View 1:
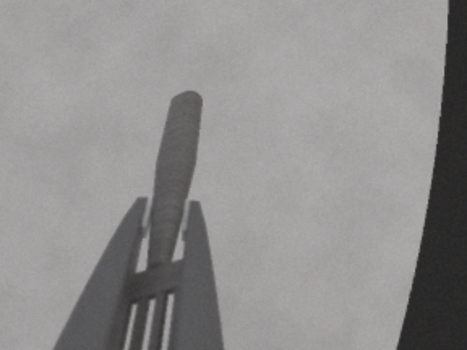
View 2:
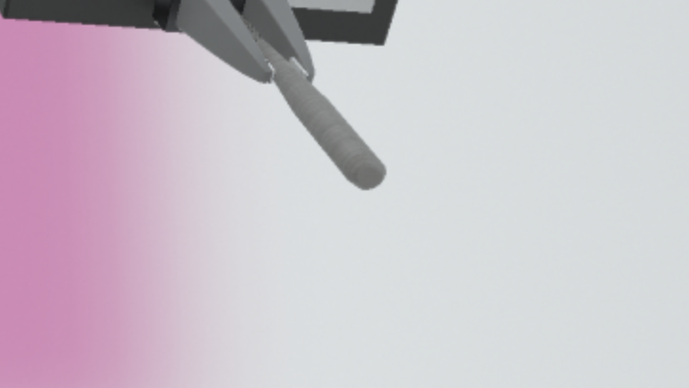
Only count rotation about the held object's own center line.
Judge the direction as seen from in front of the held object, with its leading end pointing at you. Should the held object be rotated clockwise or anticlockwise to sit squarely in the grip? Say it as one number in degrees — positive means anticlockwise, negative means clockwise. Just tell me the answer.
29

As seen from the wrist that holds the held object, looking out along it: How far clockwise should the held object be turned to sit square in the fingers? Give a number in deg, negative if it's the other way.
29

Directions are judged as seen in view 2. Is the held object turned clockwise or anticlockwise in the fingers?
clockwise

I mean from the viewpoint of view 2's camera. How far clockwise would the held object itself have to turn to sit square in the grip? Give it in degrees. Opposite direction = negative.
-29
